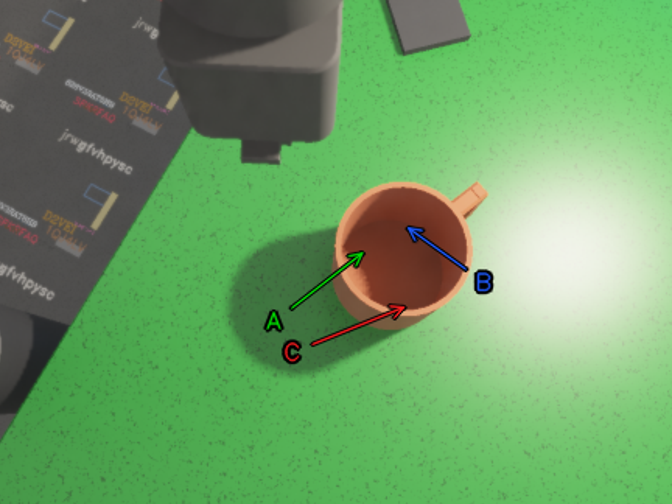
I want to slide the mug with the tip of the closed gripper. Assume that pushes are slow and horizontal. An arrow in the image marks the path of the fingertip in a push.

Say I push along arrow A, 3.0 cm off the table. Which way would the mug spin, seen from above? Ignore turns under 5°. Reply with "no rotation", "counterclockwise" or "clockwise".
clockwise
